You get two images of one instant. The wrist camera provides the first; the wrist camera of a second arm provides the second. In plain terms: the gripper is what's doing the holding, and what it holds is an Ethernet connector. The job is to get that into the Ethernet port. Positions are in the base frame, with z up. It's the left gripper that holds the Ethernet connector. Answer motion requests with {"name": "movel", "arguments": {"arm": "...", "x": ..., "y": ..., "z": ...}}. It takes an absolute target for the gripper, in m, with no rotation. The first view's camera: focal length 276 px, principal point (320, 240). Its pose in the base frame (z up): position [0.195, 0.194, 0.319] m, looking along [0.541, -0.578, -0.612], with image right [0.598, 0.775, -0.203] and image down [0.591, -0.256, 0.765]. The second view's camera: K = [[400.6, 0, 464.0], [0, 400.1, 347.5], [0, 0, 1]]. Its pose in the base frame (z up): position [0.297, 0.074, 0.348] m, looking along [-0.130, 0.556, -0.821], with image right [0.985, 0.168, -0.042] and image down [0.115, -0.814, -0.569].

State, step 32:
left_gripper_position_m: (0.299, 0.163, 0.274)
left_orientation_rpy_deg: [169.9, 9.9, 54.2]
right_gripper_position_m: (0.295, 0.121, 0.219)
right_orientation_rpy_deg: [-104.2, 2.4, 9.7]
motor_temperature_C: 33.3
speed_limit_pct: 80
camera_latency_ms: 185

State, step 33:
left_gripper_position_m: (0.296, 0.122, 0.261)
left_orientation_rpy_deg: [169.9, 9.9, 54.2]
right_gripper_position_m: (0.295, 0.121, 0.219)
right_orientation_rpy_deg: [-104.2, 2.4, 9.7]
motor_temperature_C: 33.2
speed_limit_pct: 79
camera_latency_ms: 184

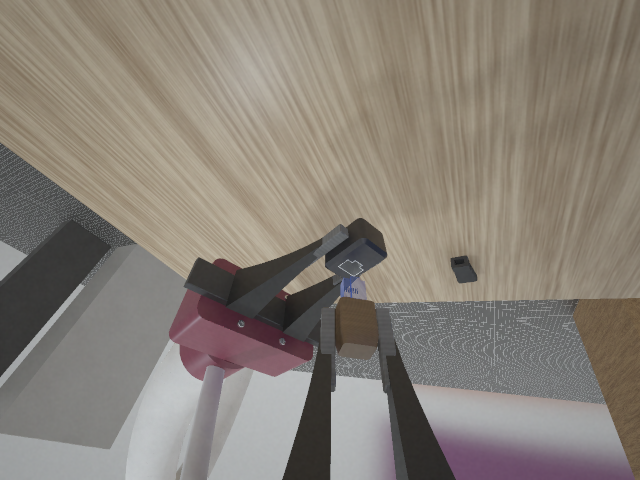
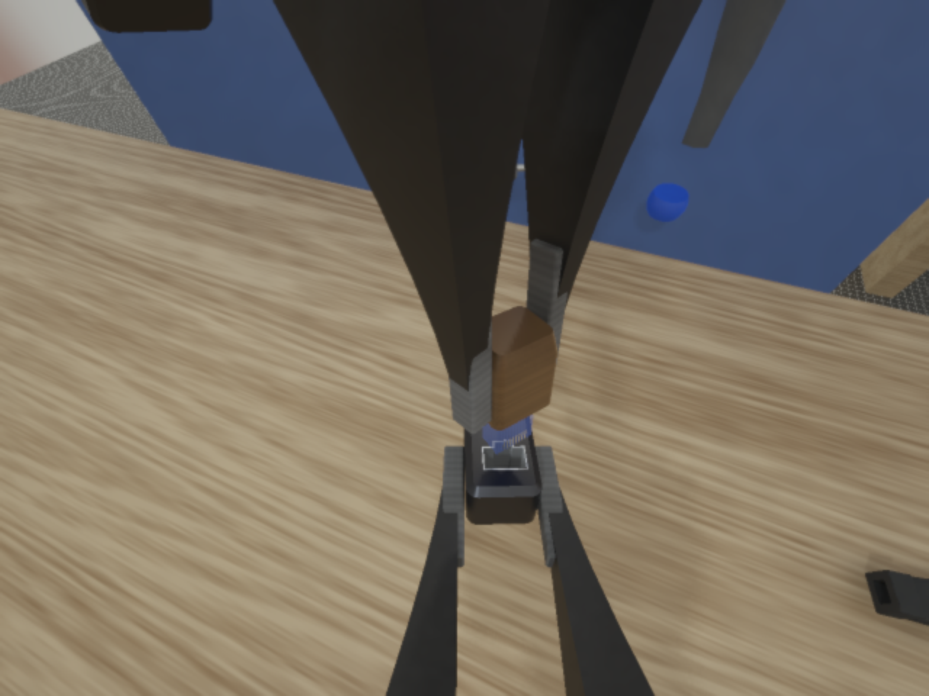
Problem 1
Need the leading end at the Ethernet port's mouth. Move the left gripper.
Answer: {"name": "movel", "arguments": {"arm": "left", "x": 0.296, "y": 0.119, "z": 0.251}}

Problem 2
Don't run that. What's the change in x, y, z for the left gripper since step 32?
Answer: (-0.003, -0.041, -0.013)
